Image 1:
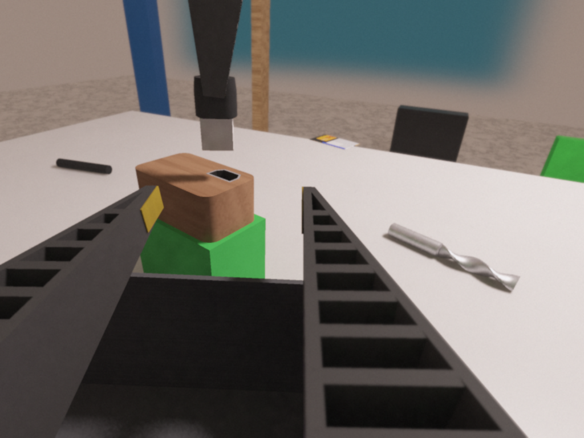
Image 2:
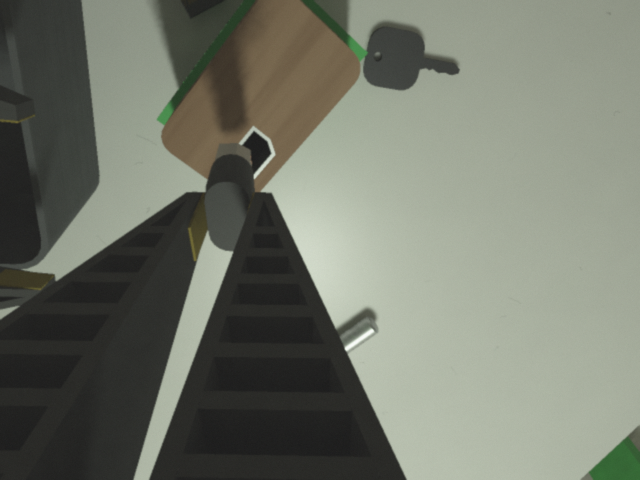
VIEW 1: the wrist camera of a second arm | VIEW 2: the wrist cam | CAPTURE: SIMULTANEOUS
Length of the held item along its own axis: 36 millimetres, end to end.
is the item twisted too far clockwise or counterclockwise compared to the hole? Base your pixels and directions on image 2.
counterclockwise
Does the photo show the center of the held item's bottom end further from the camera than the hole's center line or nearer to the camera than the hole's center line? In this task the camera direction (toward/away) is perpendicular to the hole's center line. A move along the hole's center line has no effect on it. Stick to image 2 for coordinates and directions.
nearer
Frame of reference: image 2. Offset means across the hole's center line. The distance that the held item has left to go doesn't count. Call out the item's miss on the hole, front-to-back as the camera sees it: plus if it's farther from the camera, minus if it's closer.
-1.9 mm
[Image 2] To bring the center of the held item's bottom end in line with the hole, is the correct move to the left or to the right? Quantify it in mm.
right, 3.8 mm
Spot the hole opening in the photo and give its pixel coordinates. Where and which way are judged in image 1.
(225, 174)
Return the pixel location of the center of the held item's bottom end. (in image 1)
(218, 148)
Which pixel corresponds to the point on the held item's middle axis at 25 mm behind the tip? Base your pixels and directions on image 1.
(215, 99)
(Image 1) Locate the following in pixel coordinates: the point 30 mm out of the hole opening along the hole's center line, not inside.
(222, 121)
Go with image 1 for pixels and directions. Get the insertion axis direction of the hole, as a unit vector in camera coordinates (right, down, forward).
[-0.05, 0.87, 0.48]
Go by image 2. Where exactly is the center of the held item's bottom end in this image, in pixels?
(236, 167)
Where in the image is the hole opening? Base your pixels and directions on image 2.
(250, 157)
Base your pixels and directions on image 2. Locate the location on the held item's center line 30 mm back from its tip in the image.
(230, 208)
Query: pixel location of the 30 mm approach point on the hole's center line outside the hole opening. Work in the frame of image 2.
(246, 191)
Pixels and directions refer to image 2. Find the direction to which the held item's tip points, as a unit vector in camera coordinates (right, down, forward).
[-0.09, -0.48, 0.87]
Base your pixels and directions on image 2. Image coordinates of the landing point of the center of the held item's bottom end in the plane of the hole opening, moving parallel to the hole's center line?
(239, 150)
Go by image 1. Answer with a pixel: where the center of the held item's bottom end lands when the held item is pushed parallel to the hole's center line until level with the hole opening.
(220, 177)
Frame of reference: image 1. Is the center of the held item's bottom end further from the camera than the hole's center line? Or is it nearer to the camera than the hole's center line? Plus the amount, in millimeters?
nearer, 3.1 mm
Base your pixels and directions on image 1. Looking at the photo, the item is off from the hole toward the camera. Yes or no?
Yes
